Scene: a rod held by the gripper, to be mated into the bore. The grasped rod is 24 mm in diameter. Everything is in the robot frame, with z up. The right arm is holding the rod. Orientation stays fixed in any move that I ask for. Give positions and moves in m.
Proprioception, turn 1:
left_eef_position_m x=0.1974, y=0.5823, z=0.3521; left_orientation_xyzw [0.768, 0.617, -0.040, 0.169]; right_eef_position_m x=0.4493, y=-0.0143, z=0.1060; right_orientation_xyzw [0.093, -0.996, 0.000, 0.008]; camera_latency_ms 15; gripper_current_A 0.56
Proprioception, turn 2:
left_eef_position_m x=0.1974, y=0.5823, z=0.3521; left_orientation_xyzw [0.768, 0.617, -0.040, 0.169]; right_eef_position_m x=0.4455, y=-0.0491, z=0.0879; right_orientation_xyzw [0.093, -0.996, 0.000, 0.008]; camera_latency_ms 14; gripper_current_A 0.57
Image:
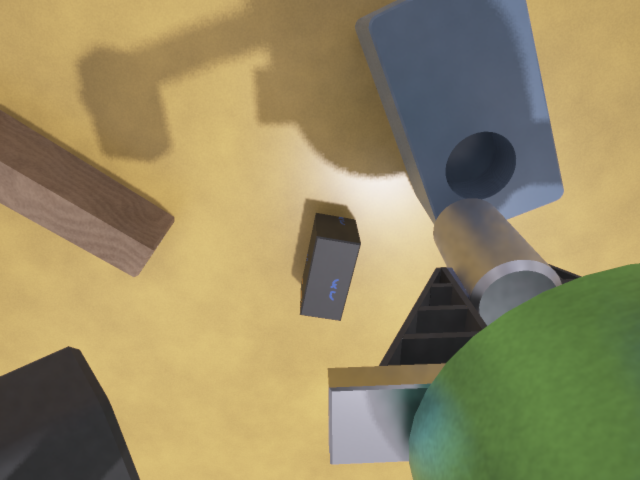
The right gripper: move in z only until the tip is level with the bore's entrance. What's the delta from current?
x=0.0000, y=0.0000, z=-0.0108

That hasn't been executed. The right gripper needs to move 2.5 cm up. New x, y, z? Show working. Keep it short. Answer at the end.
Now at x=0.4455, y=-0.0491, z=0.0879
Move by x=0.0000, y=0.0000, z=0.0250
x: 0.4455 + 0.0000 = 0.4455
y: -0.0491 + 0.0000 = -0.0491
z: 0.0879 + 0.0250 = 0.1129
Final answer: x=0.4455, y=-0.0491, z=0.1129
